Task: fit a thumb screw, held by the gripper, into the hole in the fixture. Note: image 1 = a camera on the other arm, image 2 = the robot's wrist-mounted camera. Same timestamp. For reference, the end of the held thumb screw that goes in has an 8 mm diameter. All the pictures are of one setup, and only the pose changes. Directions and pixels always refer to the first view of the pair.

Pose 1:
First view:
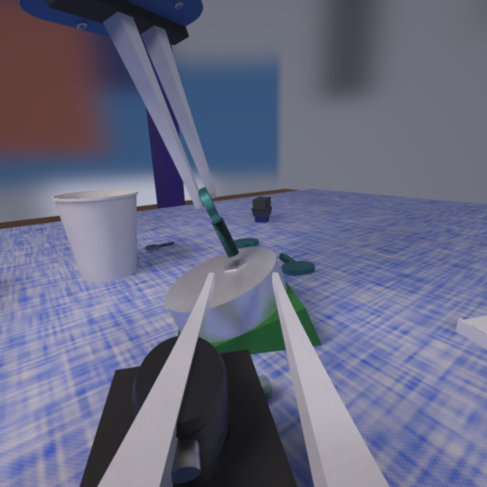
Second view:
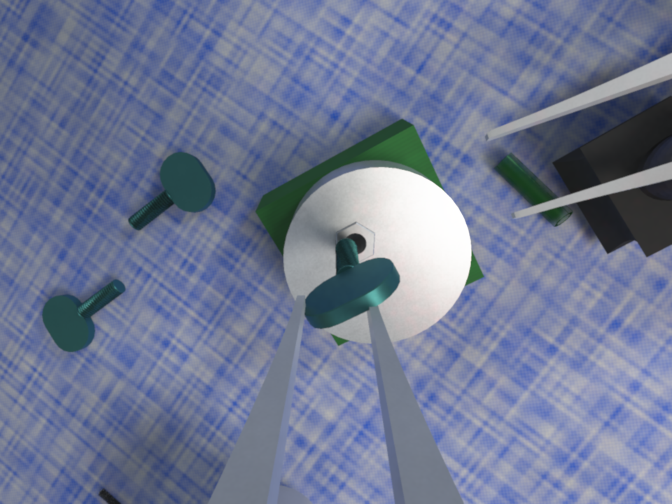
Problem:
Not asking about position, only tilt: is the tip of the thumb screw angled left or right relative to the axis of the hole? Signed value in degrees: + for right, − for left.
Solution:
+3
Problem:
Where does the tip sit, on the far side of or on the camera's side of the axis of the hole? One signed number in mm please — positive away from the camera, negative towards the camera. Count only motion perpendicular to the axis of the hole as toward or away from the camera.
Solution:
+3
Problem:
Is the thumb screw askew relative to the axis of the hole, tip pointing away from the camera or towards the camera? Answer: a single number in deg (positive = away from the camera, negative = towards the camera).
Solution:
-1
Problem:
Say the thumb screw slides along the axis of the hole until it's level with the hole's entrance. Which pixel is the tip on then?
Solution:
(236, 261)

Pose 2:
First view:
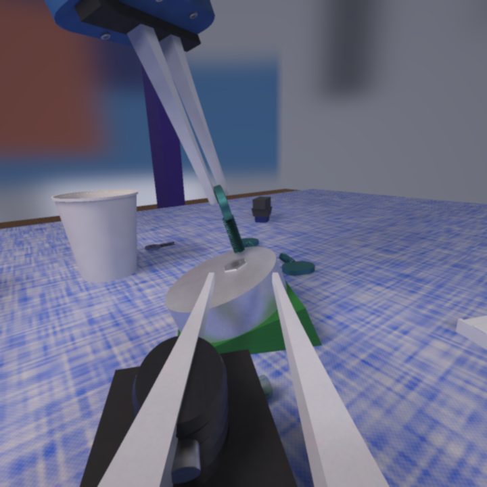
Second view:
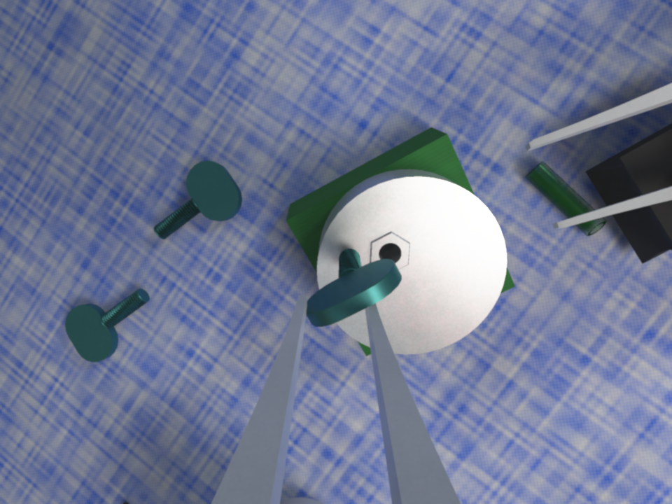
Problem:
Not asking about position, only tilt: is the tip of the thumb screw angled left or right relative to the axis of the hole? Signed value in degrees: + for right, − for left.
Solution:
-3
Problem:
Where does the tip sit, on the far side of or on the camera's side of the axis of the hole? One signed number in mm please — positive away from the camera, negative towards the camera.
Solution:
+14
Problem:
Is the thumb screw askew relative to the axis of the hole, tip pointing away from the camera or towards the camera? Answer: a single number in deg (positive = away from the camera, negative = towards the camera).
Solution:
+1
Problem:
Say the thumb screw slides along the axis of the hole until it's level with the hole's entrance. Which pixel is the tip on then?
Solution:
(240, 253)

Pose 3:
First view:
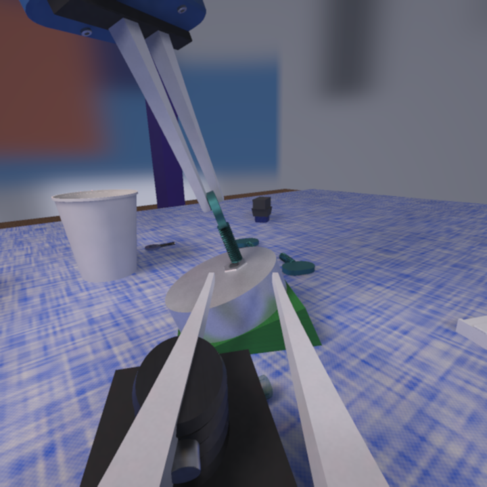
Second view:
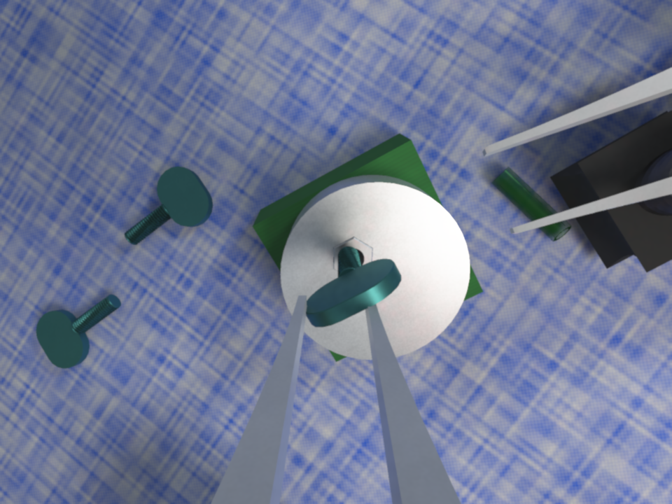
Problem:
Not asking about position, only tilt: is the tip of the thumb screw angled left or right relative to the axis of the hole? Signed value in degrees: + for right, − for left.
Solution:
-1
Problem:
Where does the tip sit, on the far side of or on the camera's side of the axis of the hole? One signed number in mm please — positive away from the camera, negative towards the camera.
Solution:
+1
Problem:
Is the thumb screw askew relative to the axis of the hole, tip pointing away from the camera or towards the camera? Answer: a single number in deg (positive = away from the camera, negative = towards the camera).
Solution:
0
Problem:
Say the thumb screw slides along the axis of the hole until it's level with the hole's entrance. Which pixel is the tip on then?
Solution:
(238, 262)

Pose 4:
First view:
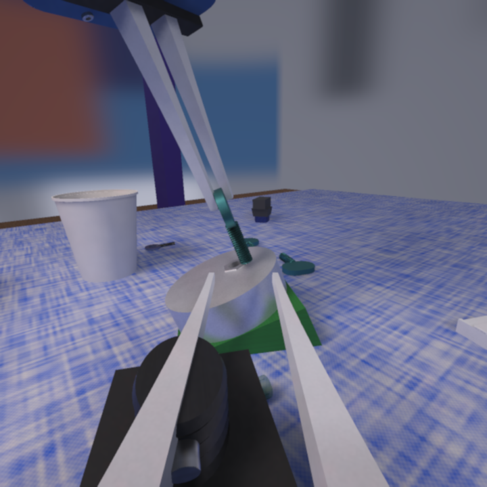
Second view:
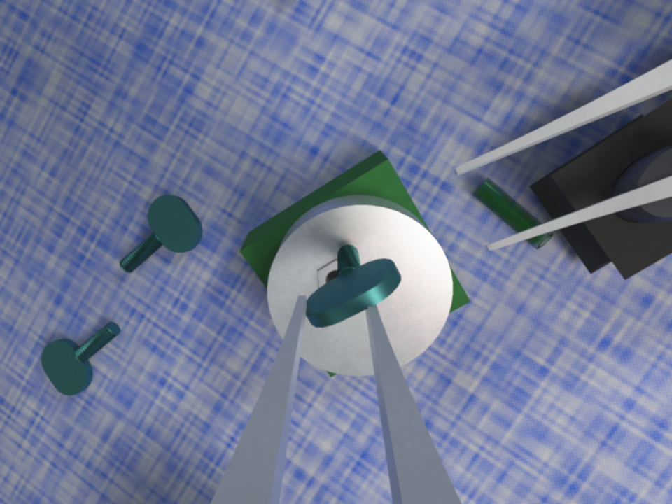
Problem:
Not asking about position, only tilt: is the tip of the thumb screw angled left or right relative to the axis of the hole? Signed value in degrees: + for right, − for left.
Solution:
0
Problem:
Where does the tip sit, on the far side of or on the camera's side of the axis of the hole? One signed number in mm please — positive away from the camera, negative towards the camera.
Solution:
-9
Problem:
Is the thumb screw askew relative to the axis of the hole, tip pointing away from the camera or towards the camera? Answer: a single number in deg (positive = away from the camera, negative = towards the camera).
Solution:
0
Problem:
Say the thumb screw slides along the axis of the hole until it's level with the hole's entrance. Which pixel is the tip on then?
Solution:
(248, 265)
